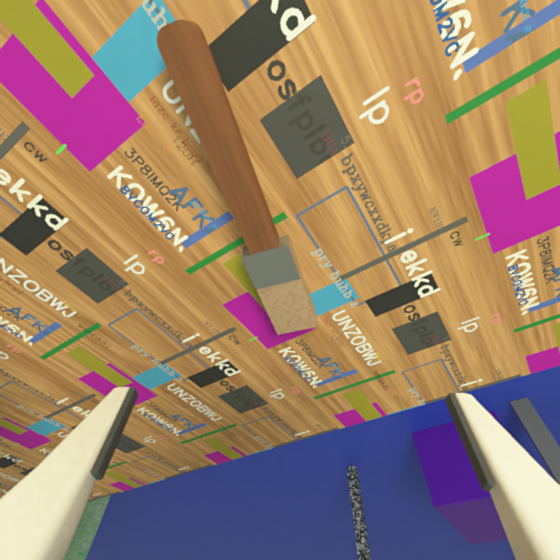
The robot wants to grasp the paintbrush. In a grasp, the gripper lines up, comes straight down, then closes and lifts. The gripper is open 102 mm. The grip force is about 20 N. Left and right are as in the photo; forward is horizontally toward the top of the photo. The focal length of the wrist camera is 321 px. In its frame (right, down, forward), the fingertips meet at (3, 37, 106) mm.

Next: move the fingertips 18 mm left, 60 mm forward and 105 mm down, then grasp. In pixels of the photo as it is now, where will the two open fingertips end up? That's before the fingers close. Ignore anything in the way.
(152, 127) and (363, 125)

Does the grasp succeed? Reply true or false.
true
